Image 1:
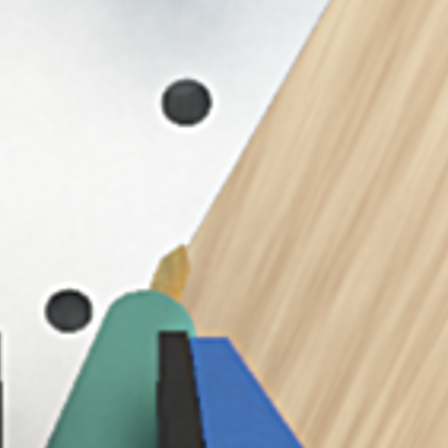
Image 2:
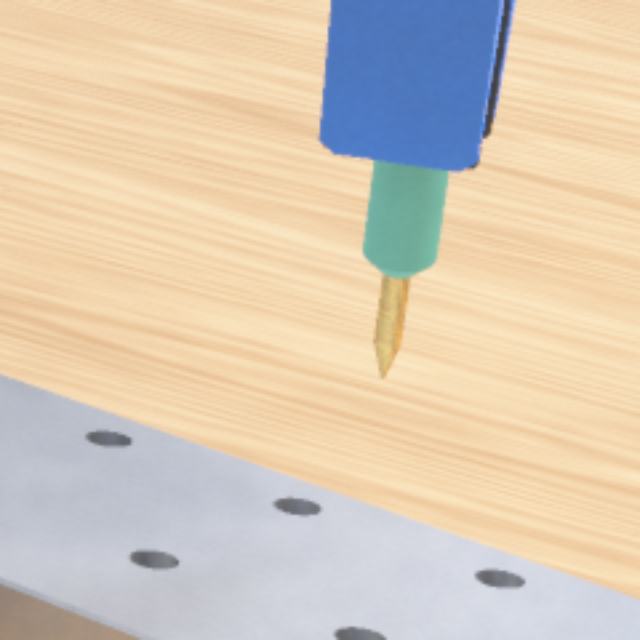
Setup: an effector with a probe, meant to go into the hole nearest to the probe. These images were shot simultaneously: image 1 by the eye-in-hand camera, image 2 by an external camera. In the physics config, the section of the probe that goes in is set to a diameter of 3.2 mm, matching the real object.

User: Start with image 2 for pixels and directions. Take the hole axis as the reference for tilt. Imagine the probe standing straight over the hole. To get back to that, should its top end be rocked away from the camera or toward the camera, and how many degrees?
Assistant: Away from the camera, 14.1 degrees.

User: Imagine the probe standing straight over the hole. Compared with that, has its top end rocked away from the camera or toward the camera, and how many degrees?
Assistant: Toward the camera, 14.1 degrees.

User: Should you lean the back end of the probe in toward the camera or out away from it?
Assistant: away

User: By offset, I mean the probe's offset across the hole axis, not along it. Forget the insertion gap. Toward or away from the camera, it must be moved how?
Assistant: Away from the camera

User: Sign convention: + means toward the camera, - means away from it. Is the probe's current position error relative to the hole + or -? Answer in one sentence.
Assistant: The error is +.

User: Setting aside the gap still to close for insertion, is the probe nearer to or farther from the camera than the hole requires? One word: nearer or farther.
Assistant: nearer

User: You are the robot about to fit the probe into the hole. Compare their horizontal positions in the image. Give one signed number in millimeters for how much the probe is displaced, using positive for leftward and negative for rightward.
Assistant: -7.6 mm

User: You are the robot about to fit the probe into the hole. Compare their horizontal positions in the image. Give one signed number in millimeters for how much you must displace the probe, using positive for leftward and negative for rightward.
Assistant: +7.6 mm

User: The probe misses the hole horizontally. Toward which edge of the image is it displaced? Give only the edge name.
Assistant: right
